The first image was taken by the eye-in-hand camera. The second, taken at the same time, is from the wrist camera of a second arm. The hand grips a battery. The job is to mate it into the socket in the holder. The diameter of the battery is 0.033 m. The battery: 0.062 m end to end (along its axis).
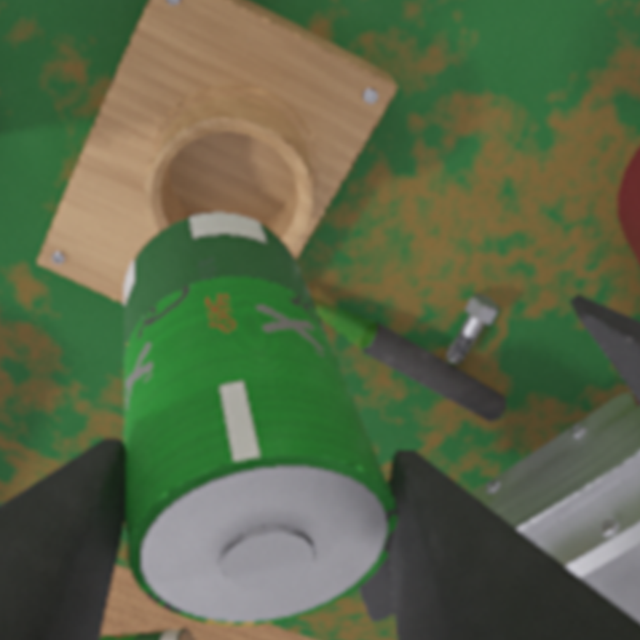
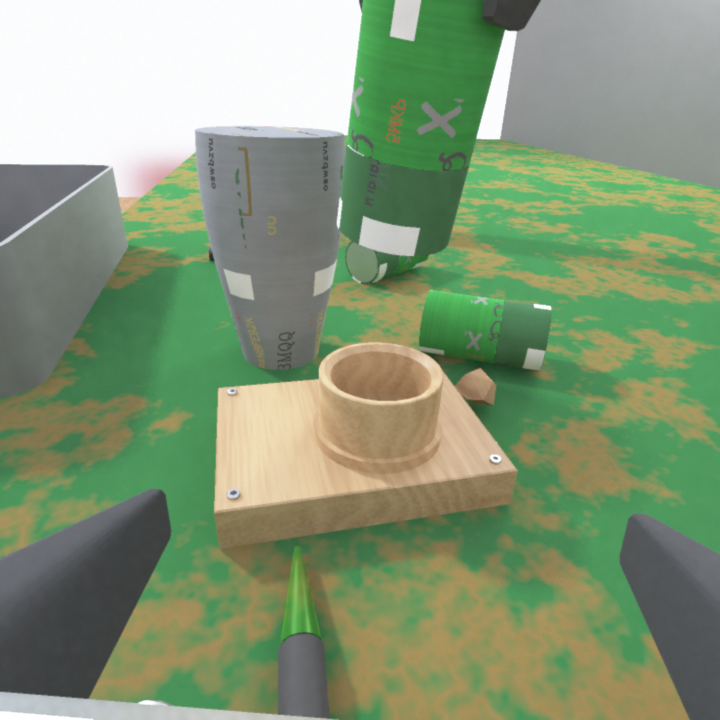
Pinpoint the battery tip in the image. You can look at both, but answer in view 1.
(212, 293)

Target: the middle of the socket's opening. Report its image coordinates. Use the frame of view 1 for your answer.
(228, 201)

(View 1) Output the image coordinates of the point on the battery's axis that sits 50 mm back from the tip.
(252, 489)

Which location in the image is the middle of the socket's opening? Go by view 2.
(381, 369)

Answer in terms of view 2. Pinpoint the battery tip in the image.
(393, 231)

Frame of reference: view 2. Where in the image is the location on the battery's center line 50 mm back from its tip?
(431, 27)

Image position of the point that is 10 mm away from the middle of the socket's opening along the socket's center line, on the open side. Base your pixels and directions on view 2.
(382, 343)

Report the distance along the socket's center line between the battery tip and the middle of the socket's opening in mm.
46.1 mm

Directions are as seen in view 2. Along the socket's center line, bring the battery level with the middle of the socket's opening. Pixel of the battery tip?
(383, 368)

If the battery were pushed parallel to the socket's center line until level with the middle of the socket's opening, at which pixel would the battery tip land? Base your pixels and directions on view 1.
(228, 196)

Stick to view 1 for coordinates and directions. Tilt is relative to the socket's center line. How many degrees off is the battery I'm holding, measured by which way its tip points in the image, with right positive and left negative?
-11°

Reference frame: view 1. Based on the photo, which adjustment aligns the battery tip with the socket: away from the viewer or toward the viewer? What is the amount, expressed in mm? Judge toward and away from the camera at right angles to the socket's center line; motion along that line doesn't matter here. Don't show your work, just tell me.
away, 1.1 mm
